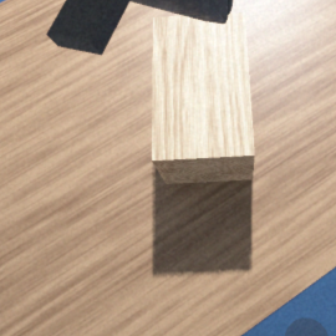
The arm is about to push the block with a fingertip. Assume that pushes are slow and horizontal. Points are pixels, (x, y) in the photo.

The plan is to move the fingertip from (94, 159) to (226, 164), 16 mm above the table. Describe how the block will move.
It slides, and turns counterclockwise by about 45° (seen from above).
